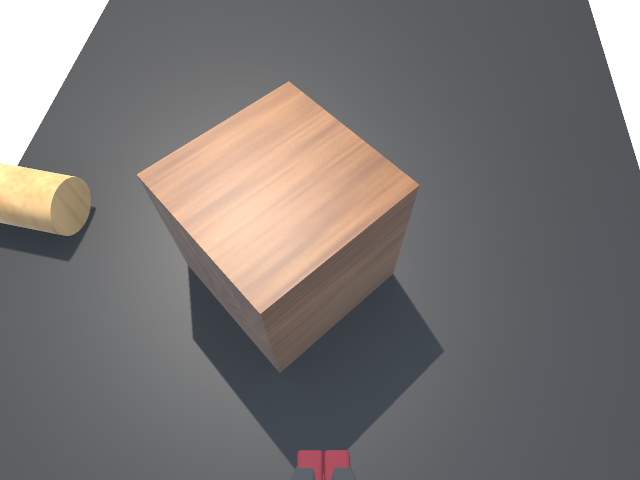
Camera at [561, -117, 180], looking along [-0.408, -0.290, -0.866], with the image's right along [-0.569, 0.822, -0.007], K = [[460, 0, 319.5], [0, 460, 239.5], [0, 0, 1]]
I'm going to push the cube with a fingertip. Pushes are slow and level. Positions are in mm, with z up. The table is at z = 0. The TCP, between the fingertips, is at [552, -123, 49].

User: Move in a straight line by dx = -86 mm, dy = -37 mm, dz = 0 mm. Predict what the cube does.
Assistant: It slides, and turns counterclockwise by about 30° (seen from above).
